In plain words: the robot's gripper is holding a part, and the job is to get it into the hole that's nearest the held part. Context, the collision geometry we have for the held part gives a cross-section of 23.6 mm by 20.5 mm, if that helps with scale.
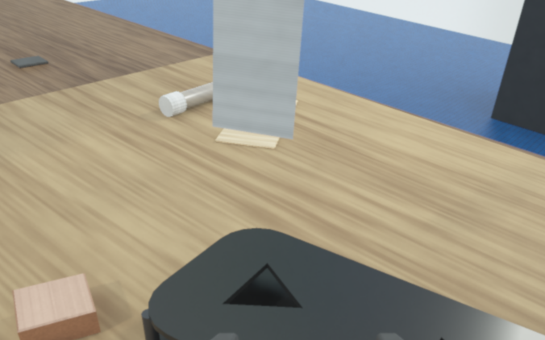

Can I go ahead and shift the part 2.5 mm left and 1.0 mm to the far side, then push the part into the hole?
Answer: Not yet. That move goes the wrong way. Swing the part's back end 2° left and 7° to the near side, pivoting on its bottom. Twist it 13° counterclockwise, as seen from its back end. Move the part 2.5 mm right and 1.0 mm to the far side. Then push it straight in.
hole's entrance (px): [264, 290]
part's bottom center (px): [259, 126]
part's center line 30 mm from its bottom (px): [265, 15]
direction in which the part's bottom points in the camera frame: [-0.09, 0.88, 0.47]
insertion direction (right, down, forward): [-0.07, 0.81, 0.58]
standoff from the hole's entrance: 64.2 mm
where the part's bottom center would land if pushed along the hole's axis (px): [257, 292]
